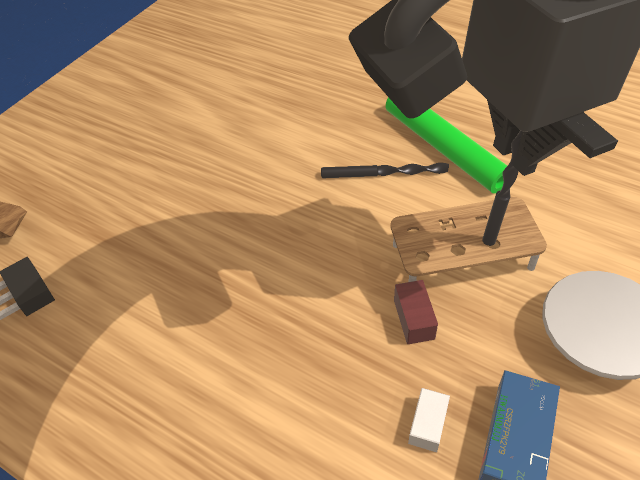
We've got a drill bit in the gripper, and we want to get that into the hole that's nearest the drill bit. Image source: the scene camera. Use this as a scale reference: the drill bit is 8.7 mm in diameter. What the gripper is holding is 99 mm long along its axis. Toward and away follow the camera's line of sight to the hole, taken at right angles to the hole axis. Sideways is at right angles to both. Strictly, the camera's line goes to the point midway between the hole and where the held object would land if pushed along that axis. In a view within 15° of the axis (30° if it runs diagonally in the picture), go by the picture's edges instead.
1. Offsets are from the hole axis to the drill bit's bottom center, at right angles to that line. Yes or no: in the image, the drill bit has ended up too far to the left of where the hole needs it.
Yes

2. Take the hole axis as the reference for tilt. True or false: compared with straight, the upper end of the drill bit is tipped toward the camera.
False

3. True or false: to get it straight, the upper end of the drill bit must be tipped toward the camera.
True

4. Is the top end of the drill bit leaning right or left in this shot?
Right.

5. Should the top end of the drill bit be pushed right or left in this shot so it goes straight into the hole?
Left.
